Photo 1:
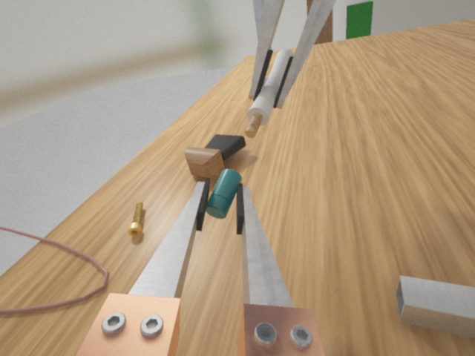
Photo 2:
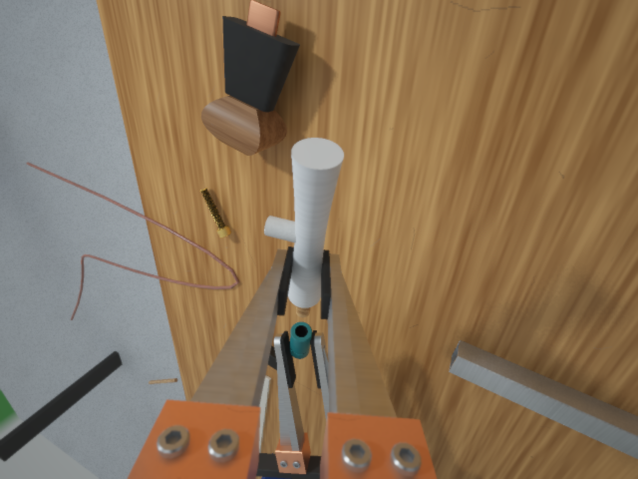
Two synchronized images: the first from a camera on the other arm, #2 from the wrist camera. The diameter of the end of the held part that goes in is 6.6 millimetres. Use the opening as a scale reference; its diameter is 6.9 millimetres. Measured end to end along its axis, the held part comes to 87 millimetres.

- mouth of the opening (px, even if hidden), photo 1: [232, 175]
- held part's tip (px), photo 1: [250, 134]
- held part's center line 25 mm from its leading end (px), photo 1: [262, 107]
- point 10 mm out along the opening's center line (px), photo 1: [238, 161]
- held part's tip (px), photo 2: [302, 311]
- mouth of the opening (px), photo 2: [301, 331]
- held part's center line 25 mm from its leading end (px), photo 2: [305, 281]
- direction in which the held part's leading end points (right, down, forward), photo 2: [-0.08, 0.65, 0.75]
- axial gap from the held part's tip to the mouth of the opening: 28.8 mm
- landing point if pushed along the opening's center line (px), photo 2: [300, 338]
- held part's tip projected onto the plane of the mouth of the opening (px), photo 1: [232, 171]

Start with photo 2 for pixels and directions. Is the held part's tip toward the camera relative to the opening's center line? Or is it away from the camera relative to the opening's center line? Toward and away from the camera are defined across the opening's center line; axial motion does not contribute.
toward

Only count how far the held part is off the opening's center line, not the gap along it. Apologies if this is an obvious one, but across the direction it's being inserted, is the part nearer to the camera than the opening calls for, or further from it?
nearer
